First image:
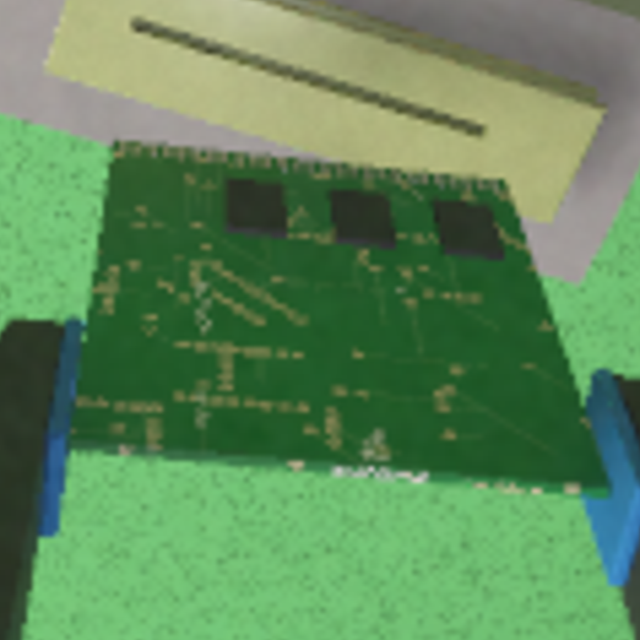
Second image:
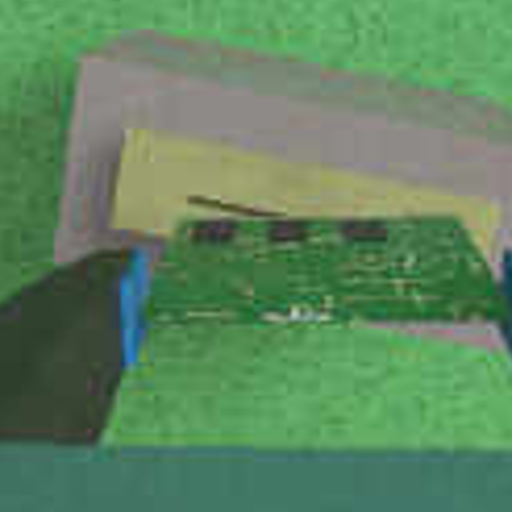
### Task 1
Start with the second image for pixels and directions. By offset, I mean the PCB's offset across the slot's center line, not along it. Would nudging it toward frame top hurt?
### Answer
Yes

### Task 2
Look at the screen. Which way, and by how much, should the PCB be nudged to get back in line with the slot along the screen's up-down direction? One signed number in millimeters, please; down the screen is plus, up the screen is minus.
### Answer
+5.3 mm

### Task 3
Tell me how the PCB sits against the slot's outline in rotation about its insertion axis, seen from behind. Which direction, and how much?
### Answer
Counterclockwise, 11.9 degrees
